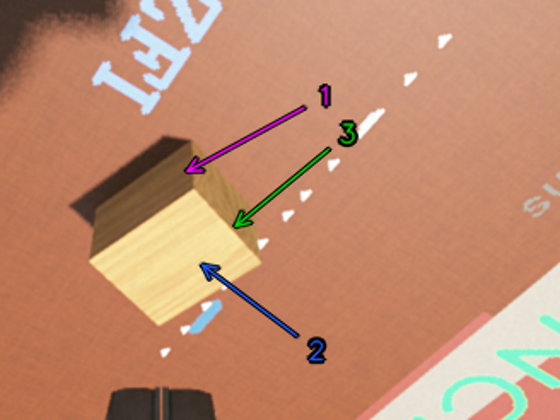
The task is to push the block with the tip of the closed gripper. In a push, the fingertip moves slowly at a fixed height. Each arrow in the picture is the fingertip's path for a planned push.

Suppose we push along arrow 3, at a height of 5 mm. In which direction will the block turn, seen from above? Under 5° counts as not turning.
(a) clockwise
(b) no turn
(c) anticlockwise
a
